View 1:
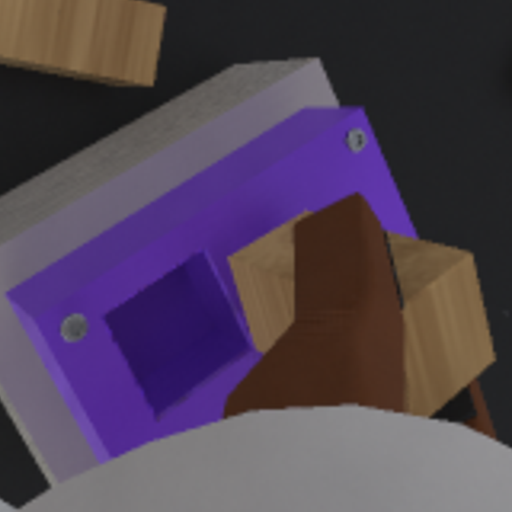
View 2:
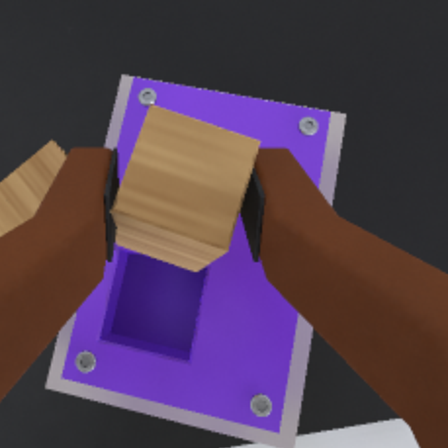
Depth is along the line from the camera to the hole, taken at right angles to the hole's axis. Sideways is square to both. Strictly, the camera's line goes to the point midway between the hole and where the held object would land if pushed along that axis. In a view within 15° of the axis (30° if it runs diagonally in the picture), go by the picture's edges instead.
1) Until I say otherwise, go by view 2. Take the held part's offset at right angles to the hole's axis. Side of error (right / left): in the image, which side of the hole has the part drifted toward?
Right
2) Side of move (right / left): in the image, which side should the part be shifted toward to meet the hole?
Left
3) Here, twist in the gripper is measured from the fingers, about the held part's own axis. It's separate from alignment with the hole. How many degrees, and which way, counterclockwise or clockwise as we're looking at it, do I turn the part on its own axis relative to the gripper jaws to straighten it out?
19 degrees counterclockwise
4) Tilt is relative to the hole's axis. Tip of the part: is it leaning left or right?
Left.
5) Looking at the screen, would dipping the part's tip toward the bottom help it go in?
No
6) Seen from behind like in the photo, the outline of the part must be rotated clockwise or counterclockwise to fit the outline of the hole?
counterclockwise
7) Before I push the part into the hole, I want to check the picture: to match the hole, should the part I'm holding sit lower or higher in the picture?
lower
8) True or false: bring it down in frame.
True
